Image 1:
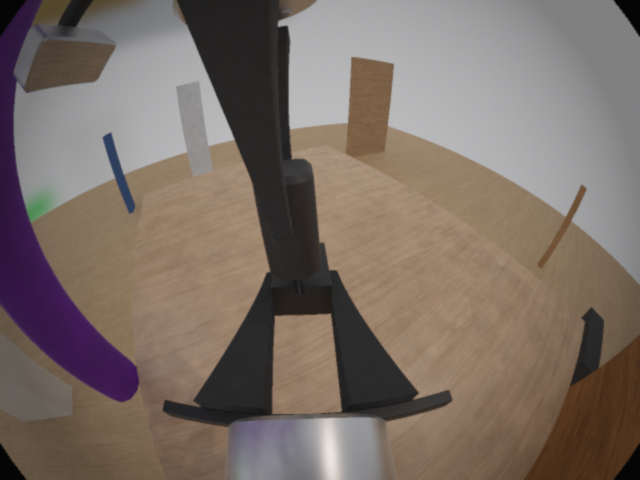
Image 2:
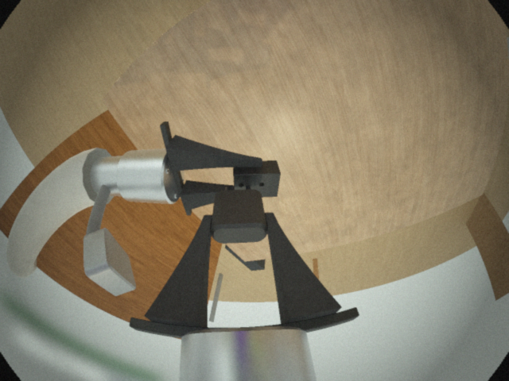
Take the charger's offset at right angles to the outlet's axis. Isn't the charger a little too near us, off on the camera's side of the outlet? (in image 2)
No
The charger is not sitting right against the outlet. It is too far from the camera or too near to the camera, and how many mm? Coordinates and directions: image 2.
Too far from the camera, by 1.5 mm.
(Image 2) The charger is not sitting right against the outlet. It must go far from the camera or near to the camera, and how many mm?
Near to the camera, by 1.5 mm.
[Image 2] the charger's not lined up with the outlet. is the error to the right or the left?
to the left
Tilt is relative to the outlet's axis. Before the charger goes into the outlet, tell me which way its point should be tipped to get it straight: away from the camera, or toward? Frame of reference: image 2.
Toward
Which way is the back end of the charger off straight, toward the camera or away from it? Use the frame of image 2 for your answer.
Toward the camera, by 5°.
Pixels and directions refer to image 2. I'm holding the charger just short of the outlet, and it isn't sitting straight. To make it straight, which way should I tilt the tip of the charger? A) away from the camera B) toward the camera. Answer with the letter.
B
